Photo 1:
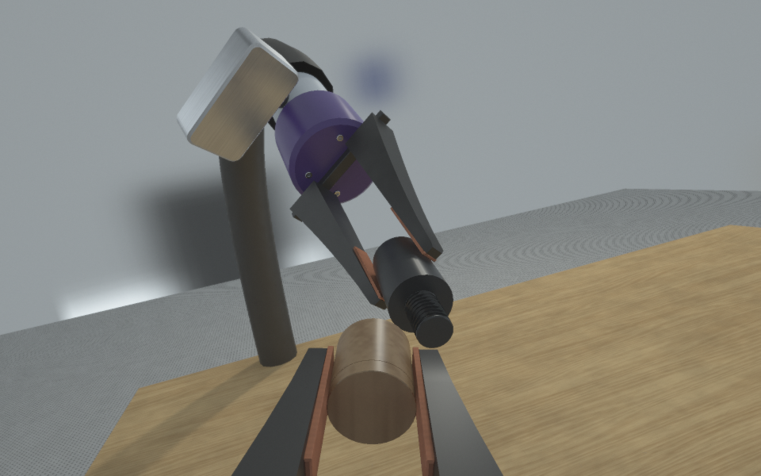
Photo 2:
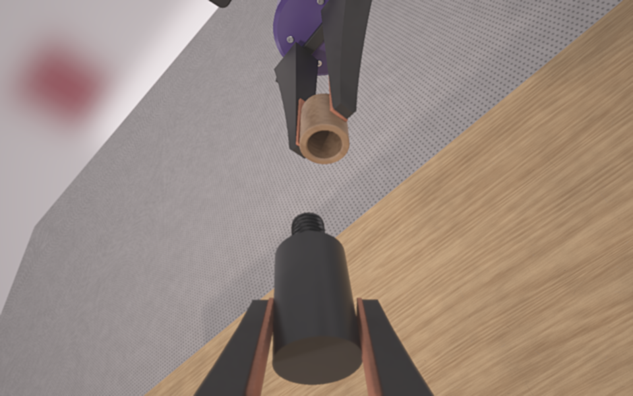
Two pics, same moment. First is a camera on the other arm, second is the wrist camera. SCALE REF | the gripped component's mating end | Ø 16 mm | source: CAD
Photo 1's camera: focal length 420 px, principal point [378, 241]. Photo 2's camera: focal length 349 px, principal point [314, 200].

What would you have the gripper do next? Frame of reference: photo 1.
Swing the gripped component's rear end 9.7° right and 4.9° away from the camera, pivoting on its leading end. Shift the gripped component 22.7 mm left and 13.0 mm towards the camera. Then push it straight in.
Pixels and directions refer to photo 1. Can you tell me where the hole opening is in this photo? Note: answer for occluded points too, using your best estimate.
[373, 350]
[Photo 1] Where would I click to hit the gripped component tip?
[435, 332]
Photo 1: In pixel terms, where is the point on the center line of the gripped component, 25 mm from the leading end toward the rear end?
[419, 301]
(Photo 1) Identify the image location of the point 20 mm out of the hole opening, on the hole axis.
[374, 319]
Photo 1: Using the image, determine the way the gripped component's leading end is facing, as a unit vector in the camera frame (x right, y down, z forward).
[0.17, 0.38, -0.91]
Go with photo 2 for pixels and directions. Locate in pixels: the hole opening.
[324, 145]
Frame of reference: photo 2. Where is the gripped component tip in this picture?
[307, 224]
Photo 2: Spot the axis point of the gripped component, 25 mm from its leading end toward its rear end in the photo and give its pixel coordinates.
[310, 263]
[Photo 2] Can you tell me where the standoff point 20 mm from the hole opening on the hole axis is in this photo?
[325, 174]
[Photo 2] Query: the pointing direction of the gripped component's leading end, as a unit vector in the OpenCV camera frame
[-0.06, -0.59, 0.80]
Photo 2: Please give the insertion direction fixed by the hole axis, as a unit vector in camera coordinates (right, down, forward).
[0.00, -0.73, 0.69]
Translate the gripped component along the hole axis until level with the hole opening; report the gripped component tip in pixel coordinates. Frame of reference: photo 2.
[308, 183]
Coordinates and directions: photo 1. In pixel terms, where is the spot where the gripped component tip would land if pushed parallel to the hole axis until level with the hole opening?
[445, 377]
